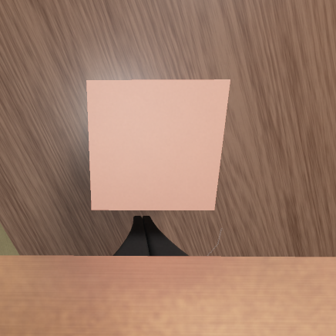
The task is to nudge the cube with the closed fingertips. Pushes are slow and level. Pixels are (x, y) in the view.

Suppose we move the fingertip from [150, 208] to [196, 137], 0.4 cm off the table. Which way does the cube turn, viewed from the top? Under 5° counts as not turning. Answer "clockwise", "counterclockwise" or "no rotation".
counterclockwise
